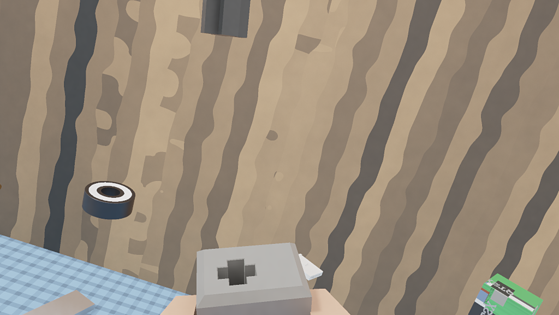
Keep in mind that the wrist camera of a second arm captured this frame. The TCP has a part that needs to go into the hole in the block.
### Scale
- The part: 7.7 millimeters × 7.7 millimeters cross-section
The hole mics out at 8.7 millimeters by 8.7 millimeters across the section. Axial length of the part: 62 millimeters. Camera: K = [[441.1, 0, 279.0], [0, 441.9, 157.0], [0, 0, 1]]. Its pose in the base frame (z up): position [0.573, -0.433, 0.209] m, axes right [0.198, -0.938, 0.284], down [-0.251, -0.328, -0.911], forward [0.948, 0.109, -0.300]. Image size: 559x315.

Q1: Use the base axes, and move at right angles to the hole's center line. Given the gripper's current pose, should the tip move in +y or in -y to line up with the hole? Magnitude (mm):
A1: 0.8 mm -y

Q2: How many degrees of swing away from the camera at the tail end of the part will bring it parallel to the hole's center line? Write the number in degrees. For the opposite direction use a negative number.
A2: -12

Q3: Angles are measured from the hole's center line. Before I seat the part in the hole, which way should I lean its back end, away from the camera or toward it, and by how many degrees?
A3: Toward the camera, by 12 degrees.

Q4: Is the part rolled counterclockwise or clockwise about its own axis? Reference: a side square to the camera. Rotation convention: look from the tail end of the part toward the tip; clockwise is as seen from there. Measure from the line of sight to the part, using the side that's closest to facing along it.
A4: counterclockwise

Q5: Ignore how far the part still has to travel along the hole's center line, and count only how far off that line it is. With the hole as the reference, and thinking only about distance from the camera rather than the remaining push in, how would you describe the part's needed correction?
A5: Further from the camera

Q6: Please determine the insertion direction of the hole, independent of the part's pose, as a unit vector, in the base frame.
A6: [0.17, -0.23, -0.96]

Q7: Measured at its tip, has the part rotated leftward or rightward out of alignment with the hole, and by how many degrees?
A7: Leftward, 7°

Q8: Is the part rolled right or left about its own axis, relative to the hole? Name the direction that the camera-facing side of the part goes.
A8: right

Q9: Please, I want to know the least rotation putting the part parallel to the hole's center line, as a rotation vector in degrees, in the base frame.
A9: [-3, -13, 3]

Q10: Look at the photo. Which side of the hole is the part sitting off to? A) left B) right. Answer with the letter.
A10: A

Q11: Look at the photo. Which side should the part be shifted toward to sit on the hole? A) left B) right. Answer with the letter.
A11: B

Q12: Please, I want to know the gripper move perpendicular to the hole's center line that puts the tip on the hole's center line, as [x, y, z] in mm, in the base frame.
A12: [1.2, -0.8, 0.4]

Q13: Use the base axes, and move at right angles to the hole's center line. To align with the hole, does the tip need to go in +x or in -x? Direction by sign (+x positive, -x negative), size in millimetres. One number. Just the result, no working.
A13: 1.2

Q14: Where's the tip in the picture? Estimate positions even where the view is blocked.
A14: (223, 35)

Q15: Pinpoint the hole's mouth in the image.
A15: (236, 271)

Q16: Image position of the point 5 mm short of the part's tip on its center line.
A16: (226, 5)

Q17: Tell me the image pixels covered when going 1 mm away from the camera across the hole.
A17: 2.9

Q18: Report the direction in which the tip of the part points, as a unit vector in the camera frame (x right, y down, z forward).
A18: [-0.11, 0.97, 0.22]

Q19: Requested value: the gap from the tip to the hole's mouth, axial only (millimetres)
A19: 53.0

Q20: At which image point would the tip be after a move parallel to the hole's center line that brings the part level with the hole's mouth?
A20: (231, 274)

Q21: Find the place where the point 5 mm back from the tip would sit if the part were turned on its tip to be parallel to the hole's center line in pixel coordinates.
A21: (222, 5)
